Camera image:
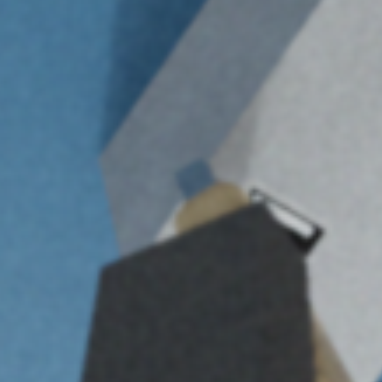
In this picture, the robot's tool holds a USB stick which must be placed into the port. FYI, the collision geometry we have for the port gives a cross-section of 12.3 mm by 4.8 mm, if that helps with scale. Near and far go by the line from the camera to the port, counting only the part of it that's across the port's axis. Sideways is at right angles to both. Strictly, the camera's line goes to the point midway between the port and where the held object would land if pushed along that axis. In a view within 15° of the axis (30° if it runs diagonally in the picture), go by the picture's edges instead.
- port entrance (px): (280, 223)
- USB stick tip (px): (211, 200)
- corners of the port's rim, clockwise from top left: (252, 186), (327, 230), (306, 259), (231, 216)
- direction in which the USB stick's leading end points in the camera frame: [-0.24, -0.23, 0.94]
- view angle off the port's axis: 29°
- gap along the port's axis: 3.9 mm
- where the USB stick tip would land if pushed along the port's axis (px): (206, 187)
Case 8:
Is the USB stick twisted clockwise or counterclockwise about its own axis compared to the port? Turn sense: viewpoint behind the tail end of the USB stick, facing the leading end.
clockwise
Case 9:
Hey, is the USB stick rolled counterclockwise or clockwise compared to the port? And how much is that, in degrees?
clockwise, 25°
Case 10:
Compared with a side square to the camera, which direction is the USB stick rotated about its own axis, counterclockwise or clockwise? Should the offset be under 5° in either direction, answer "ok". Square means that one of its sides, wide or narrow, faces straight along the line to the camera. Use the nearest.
counterclockwise
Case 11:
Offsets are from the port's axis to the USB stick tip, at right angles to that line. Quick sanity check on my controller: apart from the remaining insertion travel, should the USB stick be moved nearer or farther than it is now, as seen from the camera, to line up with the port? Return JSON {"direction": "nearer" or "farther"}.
{"direction": "farther"}
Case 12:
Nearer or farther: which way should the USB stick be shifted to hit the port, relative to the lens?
Farther
